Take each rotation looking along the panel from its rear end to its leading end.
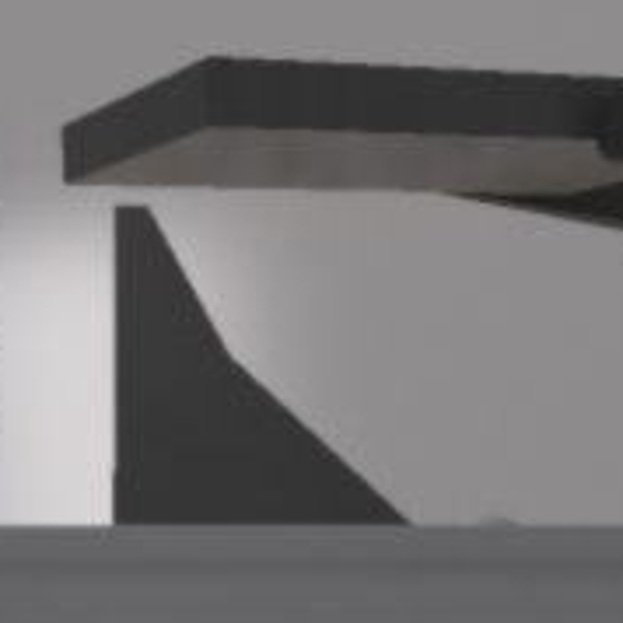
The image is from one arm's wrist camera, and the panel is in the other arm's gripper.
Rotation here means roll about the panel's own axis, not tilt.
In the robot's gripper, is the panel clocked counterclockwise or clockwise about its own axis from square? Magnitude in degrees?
clockwise, 5°
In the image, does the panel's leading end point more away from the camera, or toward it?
toward
